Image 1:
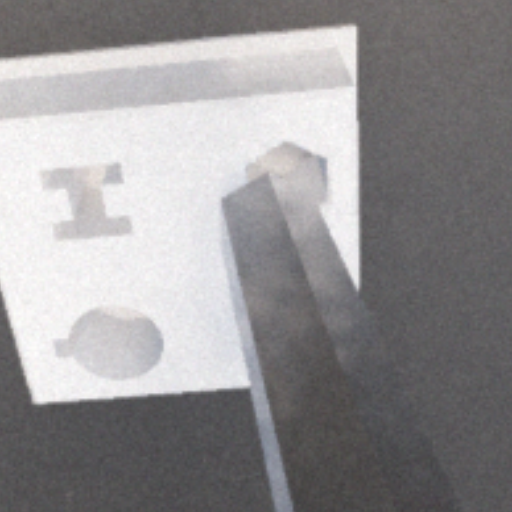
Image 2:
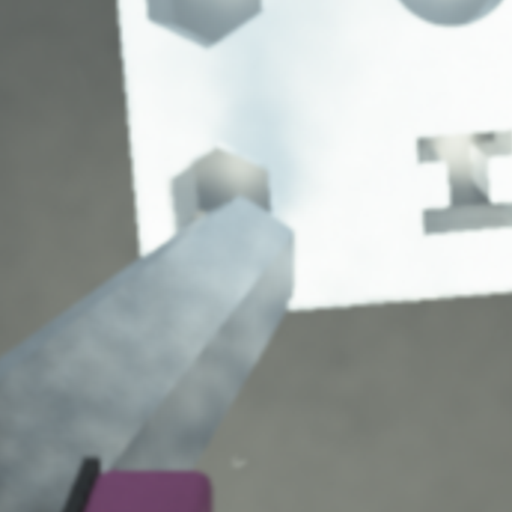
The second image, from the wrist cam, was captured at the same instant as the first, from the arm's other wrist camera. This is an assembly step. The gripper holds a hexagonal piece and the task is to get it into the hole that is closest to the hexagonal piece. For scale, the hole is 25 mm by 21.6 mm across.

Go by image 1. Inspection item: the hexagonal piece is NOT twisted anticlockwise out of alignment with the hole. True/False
True
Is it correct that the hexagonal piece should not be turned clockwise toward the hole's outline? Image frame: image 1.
Yes
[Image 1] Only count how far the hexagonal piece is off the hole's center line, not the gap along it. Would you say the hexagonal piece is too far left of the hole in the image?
Yes
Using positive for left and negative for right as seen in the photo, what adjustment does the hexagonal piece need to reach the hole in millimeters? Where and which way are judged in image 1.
-6.6 mm
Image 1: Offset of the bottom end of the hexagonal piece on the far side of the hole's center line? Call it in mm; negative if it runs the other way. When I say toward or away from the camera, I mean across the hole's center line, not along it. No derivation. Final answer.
-6.8
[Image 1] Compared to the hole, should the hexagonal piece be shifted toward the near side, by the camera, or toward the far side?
Toward the far side, 6.8 mm.
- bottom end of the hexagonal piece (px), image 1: [265, 219]
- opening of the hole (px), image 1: [287, 185]
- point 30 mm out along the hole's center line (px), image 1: [297, 241]
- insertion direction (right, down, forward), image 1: [0.00, -0.49, 0.87]
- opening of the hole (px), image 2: [221, 203]
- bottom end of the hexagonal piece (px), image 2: [239, 260]
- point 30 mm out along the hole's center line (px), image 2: [199, 230]
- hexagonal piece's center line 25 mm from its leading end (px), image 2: [205, 297]
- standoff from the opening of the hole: 29.5 mm
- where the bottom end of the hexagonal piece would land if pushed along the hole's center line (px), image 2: [255, 229]
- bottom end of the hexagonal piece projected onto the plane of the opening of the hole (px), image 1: [260, 166]
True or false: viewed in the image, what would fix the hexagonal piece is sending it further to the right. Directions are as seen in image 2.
False
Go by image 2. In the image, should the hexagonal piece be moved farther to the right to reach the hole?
No
